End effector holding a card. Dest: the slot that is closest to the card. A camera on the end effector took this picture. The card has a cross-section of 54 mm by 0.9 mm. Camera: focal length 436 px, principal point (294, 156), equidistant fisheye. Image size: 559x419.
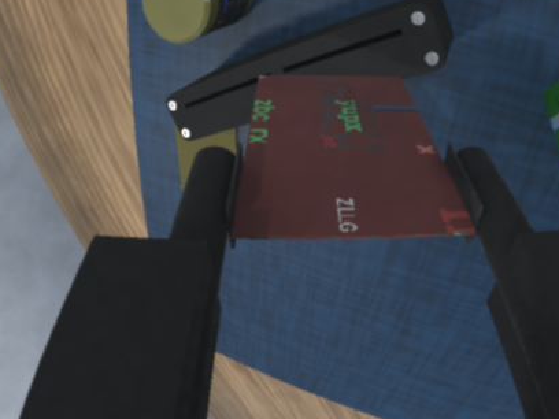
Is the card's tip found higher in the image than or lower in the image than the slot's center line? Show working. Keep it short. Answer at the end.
Tip at (330, 76), slot at (339, 51)
Gap along the axis ≈ 16.8 mm
Pushed straight in, it lands at (343, 64)
Its miss has a component of 12.1 px down in the image
Scale that way ≈ 2.32 px/mm
Offset = 12.1 / 2.32 = 5.2 mm
Final answer: Lower
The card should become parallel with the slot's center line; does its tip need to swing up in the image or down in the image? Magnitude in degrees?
Down, 4°
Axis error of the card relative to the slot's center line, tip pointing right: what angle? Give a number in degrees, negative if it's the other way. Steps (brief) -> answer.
Tip at (330, 76)
50 mm back along its center line: (343, 147)
If it were straight, that would be at (272, 129)
The difference has a component of 66.6 px right
At about 3.39 px/mm, that's 66.6 / 3.39 = 19.6 mm
Its rear end leans asin(19.6 / 50) = 23° that way, so its tip points left
Final answer: -23
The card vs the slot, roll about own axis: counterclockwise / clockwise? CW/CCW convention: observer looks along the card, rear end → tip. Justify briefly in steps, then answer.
Across its tip, its midline runs from (262, 76) to (396, 77)
Matched to the slot, that would run from (270, 102) to (392, 50)
So it's rolled about 26° clockwise
Final answer: Clockwise
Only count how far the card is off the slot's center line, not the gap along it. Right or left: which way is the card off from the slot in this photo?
It's off to the right.
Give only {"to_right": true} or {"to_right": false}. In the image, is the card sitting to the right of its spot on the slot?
{"to_right": true}
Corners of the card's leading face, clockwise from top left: (262, 75), (396, 76), (396, 78), (262, 77)
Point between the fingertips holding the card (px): (346, 161)
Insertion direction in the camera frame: [0.39, -0.45, 0.80]
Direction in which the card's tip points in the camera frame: [0.00, -0.55, 0.83]
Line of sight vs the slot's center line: 23°
